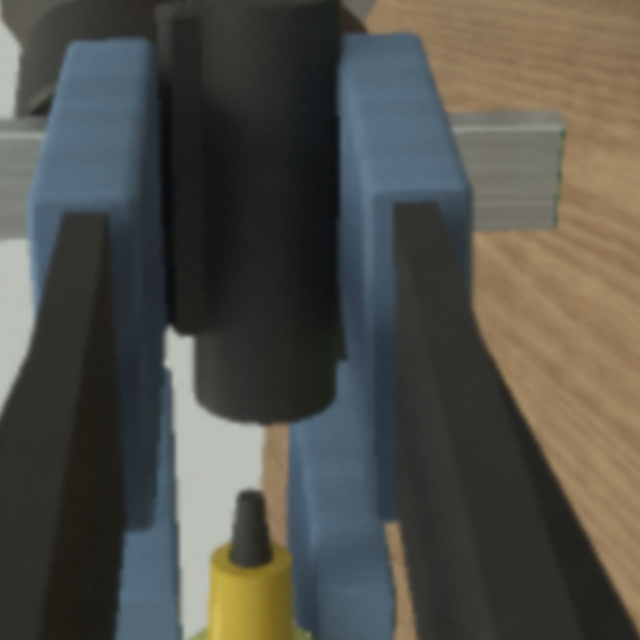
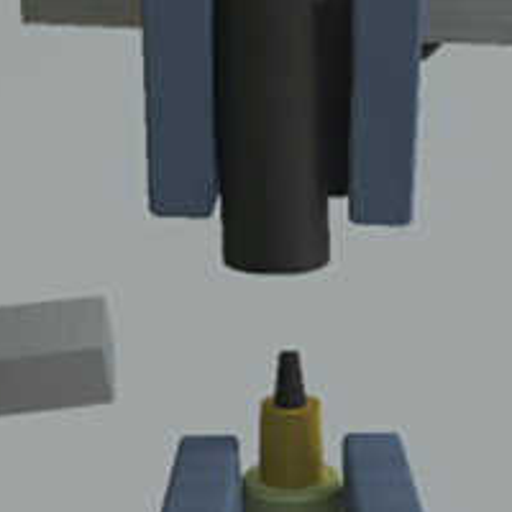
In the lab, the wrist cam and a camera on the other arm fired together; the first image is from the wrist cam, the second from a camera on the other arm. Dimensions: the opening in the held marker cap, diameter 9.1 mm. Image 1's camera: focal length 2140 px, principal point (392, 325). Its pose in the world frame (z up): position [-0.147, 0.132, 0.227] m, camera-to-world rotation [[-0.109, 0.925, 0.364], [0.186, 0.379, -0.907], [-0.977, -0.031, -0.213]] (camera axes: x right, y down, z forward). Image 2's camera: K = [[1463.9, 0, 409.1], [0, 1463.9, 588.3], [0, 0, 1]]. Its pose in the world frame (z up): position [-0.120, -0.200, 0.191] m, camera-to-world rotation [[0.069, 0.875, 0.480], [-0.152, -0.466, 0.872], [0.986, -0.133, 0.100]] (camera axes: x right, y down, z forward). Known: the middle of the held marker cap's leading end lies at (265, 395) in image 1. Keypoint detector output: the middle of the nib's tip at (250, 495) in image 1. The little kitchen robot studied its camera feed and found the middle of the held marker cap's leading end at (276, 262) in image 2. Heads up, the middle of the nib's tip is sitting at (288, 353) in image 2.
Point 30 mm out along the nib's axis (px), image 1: (249, 171)
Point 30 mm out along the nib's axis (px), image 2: (283, 86)
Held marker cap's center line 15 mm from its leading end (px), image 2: (273, 127)
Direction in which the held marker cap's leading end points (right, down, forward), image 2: [-0.02, 0.89, 0.45]
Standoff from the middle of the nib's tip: 10.3 mm
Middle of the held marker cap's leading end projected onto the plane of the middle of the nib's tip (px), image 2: (278, 349)
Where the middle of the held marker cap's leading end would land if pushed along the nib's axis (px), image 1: (265, 503)
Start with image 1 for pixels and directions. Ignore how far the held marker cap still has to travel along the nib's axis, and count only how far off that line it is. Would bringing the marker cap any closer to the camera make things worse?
Yes
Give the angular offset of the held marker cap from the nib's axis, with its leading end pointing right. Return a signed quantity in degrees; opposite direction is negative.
0
